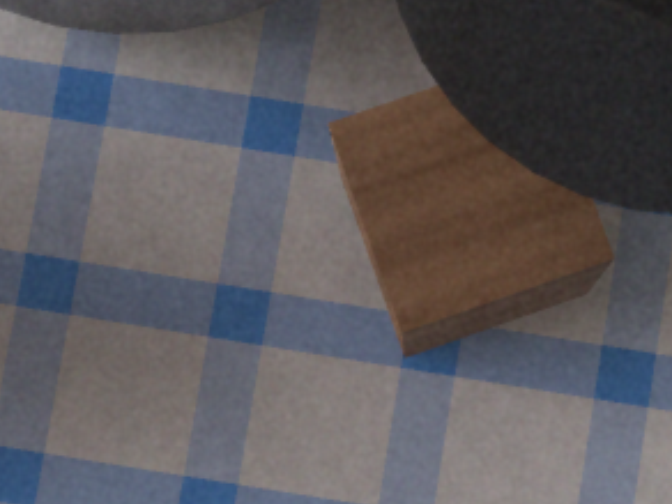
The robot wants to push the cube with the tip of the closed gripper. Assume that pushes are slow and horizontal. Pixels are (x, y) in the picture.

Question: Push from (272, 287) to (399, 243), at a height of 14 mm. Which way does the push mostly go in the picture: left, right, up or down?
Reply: right

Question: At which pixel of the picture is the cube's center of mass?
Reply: (466, 215)

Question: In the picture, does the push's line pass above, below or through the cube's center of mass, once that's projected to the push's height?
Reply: Through it

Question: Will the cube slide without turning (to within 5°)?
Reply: Yes.
